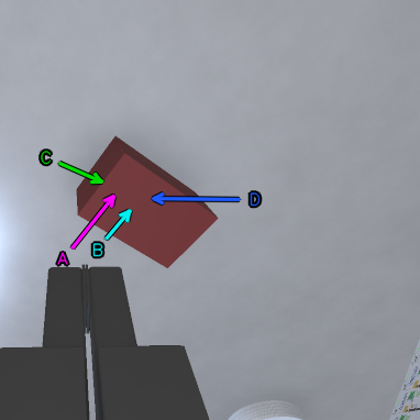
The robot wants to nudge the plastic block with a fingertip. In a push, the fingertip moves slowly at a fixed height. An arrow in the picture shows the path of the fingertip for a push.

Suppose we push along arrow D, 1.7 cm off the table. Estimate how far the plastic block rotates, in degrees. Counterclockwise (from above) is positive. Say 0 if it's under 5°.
0

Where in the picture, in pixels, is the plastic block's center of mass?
(141, 202)

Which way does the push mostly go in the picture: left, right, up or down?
left

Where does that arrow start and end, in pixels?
From (238, 199) to (153, 198)
